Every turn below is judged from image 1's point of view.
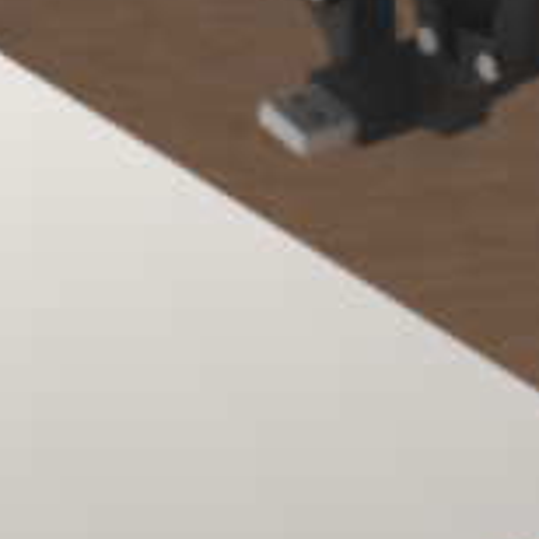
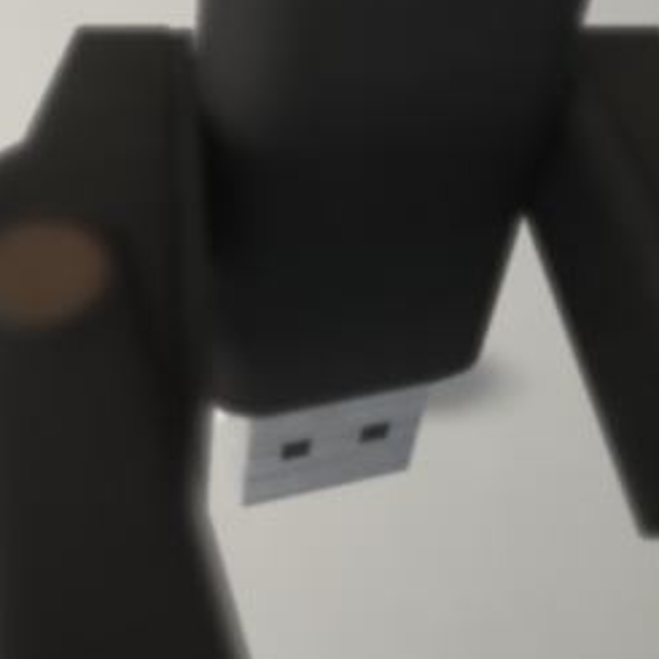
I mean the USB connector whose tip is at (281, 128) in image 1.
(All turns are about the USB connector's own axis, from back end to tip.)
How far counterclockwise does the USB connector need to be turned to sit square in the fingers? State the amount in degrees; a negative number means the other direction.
14
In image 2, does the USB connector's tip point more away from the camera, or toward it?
Away
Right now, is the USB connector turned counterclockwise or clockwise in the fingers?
Clockwise
